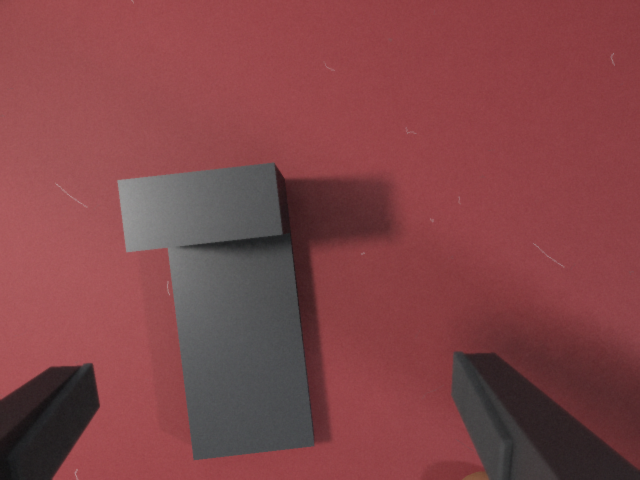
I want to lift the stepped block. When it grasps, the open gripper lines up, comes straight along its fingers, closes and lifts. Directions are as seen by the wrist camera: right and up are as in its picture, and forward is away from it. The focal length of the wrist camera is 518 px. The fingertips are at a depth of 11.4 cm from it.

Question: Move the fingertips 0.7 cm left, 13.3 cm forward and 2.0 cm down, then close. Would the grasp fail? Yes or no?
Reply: Yes
